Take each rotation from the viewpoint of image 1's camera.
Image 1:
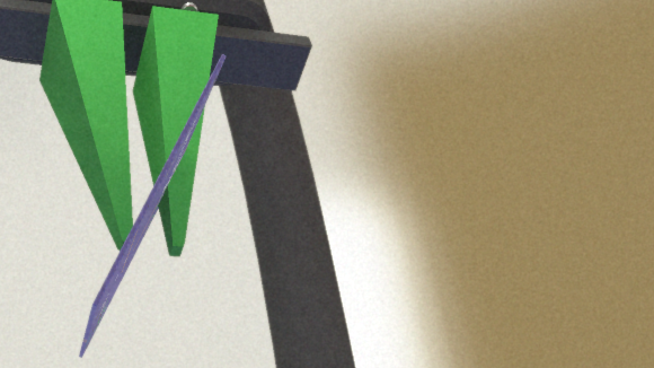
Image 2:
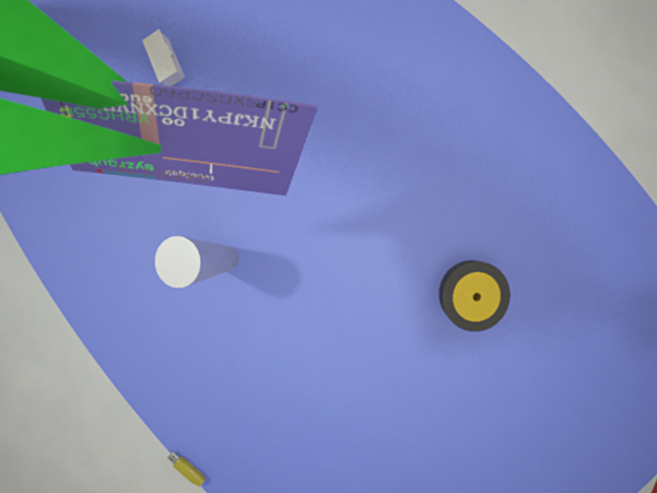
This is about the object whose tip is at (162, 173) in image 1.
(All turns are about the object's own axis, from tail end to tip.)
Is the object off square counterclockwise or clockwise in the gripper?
clockwise

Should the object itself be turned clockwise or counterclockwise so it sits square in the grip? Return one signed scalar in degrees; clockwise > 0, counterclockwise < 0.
-24

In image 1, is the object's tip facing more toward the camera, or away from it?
toward
